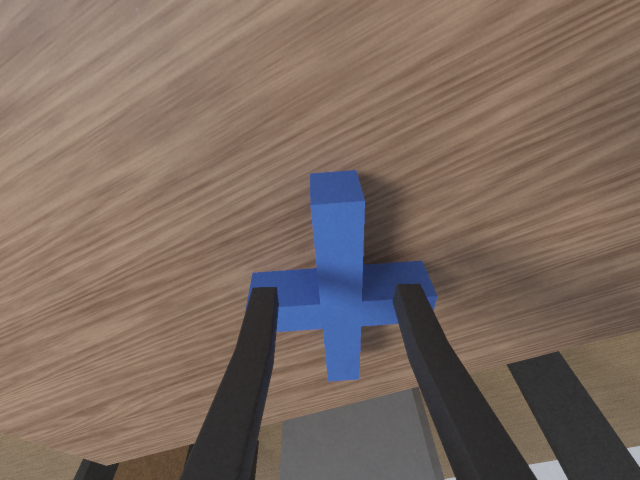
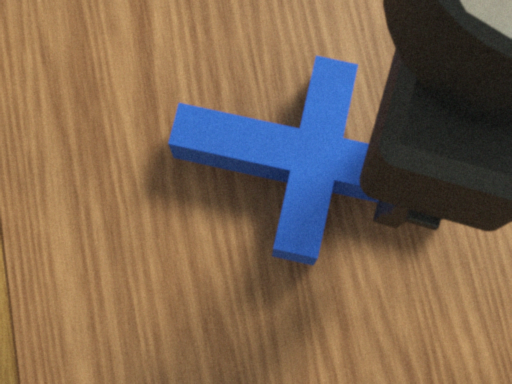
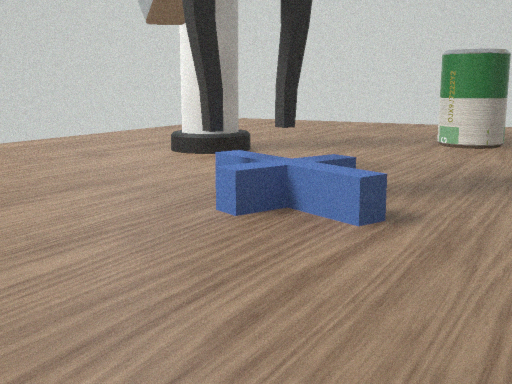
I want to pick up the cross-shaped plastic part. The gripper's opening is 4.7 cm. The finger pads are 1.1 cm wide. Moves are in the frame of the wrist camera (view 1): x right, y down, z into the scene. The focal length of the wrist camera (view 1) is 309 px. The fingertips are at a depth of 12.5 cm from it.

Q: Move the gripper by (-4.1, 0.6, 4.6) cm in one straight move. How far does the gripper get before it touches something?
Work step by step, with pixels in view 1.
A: Path of the gripper's tip: (336, 295) to (257, 290)
Height above the table: 4.4 cm to 1.1 cm
After 3.4 cm, a finger hits the cross-shaped plastic part at (336, 298).
Answer: About 3.4 cm

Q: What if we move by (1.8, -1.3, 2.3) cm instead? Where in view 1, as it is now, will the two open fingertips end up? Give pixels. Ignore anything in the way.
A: (321, 260) and (419, 258)
